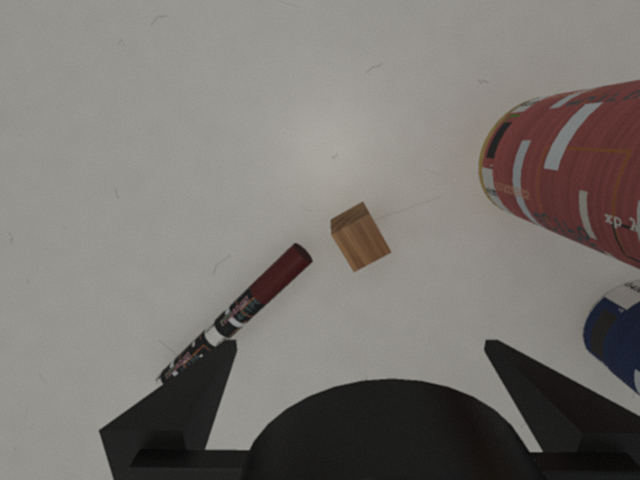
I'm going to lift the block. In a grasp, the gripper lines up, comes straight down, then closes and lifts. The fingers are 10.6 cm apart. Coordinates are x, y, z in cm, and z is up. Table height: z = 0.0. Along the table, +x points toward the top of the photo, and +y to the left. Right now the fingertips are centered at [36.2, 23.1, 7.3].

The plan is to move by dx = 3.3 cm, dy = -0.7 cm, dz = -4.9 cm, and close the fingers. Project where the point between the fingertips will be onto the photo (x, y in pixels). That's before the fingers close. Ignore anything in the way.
[366, 237]

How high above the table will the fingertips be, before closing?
2.4 cm

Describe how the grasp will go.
It's held firmly, and lifts cleanly.

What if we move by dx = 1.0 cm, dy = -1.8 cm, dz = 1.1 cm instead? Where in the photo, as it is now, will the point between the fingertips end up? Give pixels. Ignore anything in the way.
[410, 341]

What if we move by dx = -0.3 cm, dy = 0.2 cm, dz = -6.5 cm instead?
[345, 284]

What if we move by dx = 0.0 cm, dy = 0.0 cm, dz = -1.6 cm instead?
[356, 323]

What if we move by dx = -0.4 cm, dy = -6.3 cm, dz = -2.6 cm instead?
[478, 321]

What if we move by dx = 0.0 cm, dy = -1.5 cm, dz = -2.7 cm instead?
[383, 311]

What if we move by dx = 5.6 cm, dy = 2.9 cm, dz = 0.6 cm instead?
[286, 222]
